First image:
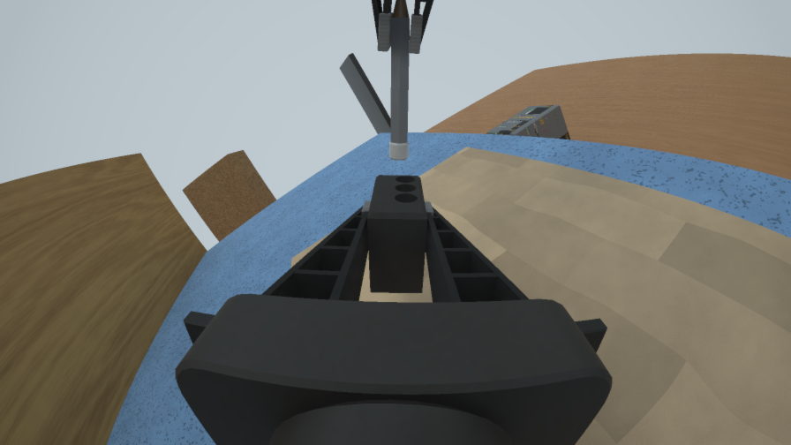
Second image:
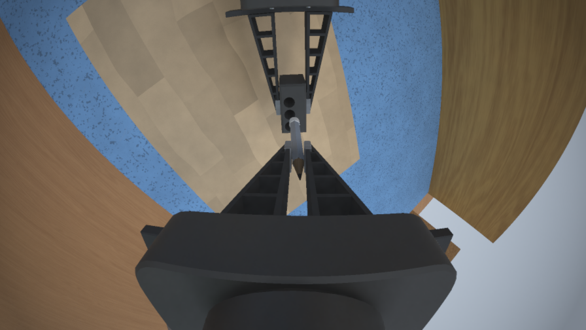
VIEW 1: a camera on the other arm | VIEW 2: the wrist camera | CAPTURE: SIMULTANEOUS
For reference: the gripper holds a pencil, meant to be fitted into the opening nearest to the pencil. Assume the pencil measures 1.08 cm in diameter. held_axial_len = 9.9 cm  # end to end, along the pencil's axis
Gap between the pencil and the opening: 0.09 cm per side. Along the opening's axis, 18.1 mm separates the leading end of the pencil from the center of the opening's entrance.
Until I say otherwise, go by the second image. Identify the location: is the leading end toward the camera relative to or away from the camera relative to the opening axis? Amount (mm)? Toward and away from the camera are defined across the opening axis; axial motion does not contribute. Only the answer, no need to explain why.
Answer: away, 0.4 mm
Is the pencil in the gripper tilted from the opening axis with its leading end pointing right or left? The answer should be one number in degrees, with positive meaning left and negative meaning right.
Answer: 0
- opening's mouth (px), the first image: (405, 187)
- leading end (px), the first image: (398, 158)
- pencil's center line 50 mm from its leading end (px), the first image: (399, 69)
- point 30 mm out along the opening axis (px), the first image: (406, 138)
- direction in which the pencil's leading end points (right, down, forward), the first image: [-0.01, 0.89, 0.46]
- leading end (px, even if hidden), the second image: (294, 121)
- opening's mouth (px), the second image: (289, 114)
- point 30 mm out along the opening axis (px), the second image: (290, 126)
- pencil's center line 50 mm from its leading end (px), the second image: (296, 144)
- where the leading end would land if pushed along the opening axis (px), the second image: (293, 114)
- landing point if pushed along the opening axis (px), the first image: (398, 187)
